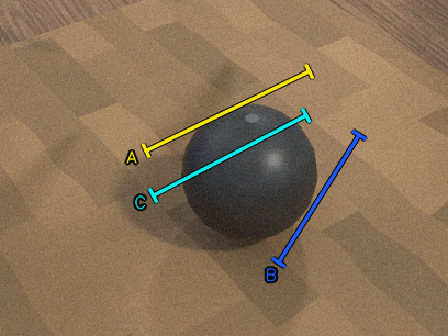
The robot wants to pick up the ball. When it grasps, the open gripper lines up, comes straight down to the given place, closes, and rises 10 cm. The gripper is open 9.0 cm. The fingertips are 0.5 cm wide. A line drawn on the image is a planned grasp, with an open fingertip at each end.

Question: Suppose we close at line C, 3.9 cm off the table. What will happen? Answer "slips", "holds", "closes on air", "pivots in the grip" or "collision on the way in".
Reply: holds
